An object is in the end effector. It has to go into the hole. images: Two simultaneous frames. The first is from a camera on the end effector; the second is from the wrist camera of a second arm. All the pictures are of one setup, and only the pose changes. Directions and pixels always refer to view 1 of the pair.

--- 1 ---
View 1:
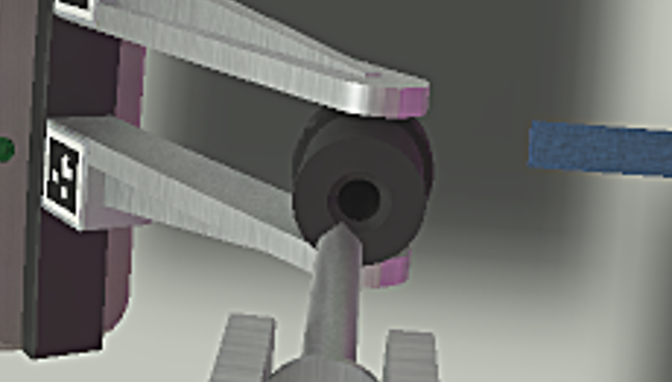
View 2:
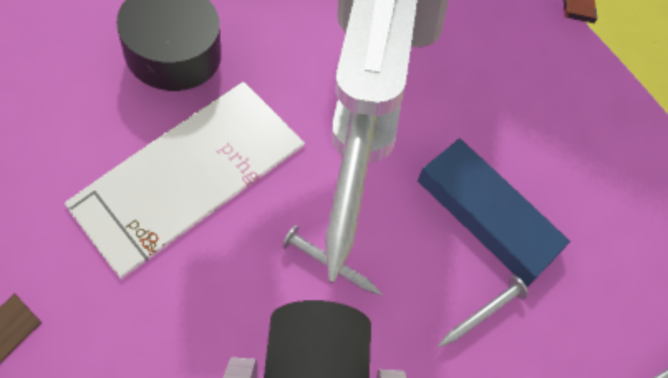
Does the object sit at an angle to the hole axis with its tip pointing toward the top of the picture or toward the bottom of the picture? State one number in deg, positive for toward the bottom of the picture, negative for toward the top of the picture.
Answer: -6
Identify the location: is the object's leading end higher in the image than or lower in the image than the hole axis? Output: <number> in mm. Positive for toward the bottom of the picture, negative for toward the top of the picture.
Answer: 1.1
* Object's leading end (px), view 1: (341, 225)
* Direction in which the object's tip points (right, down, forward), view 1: [0.02, -0.19, 0.98]

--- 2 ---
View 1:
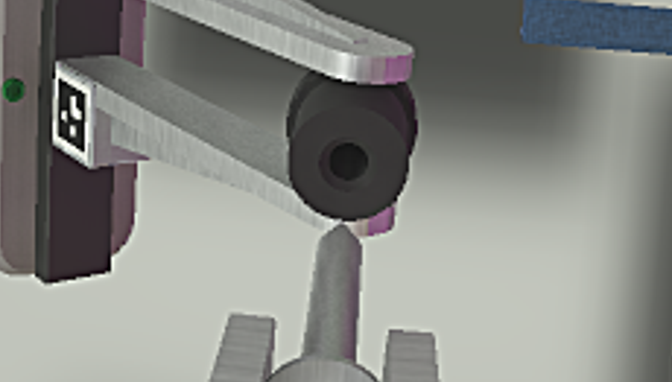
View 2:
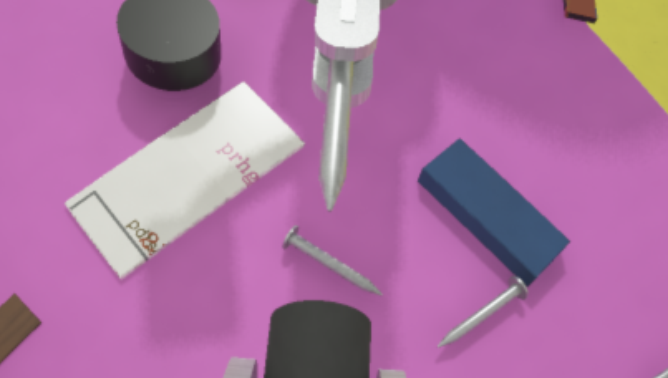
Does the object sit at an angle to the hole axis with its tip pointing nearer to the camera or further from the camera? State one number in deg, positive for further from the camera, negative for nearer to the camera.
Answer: 0
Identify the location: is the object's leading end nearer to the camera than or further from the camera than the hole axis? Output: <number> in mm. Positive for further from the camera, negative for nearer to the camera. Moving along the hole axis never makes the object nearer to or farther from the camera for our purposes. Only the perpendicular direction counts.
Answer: 0.0
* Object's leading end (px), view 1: (341, 225)
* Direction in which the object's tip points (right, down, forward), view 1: [0.02, -0.19, 0.98]

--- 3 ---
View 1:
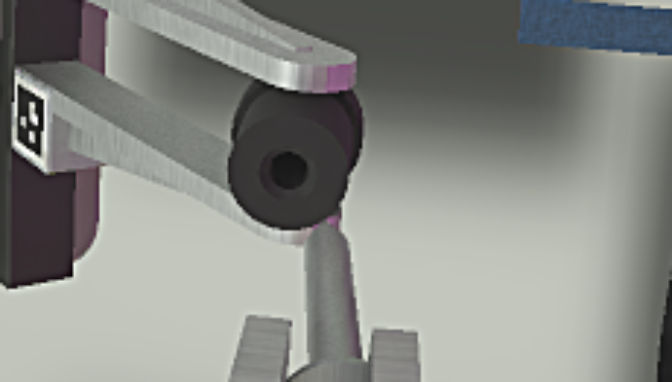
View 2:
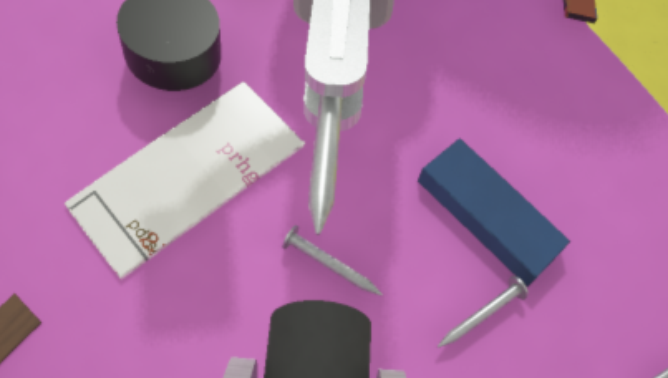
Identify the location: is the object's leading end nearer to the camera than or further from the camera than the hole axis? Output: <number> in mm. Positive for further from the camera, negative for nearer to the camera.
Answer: -2.4
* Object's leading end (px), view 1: (324, 223)
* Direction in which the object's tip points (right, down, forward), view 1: [-0.06, -0.21, 0.98]

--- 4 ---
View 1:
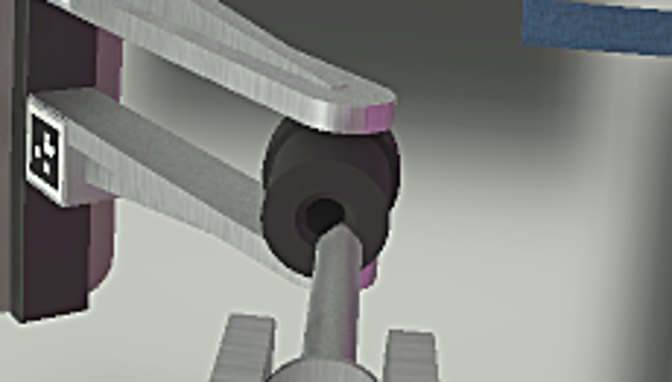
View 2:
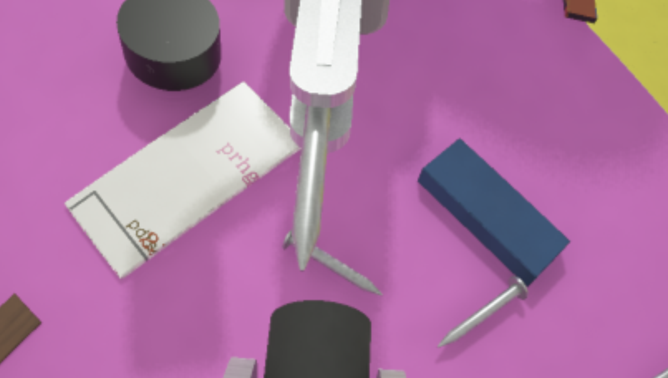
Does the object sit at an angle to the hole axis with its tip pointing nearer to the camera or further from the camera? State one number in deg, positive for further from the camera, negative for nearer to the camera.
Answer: 0
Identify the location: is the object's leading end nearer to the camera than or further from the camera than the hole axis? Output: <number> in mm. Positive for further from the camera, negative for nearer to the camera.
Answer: -4.1
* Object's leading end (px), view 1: (341, 225)
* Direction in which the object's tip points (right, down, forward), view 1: [0.02, -0.19, 0.98]
